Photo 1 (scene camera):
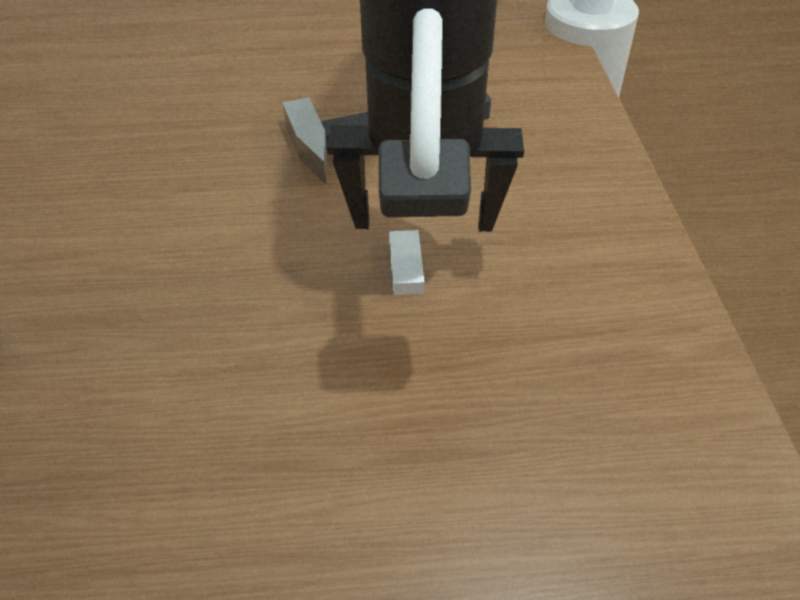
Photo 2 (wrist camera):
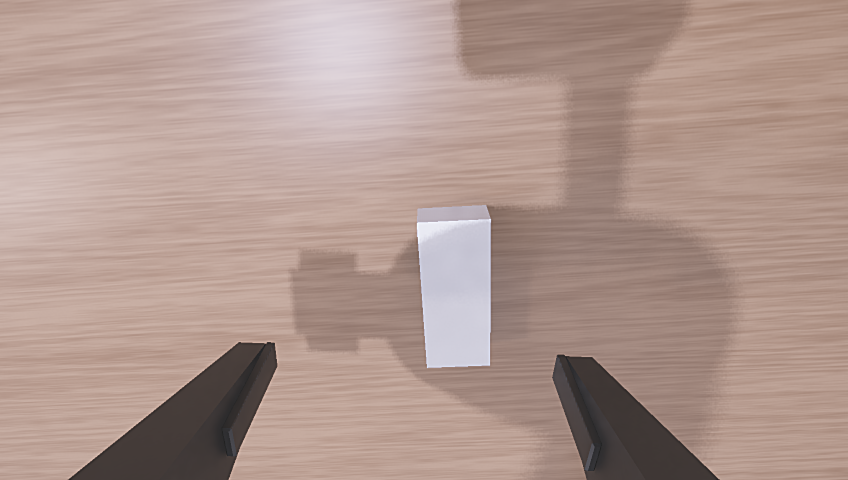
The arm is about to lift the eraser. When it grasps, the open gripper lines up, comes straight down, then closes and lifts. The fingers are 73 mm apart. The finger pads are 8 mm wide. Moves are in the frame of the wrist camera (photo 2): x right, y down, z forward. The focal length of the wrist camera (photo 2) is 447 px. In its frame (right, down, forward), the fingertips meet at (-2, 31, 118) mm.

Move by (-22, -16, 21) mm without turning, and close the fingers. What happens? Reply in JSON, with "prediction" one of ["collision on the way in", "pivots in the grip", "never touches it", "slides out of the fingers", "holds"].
{"prediction": "collision on the way in"}

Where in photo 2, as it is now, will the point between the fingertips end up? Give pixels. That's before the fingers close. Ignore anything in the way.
(345, 288)

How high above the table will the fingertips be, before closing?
8 mm

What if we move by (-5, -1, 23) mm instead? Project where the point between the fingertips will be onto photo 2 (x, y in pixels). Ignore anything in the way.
(401, 337)

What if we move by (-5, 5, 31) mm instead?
(401, 349)
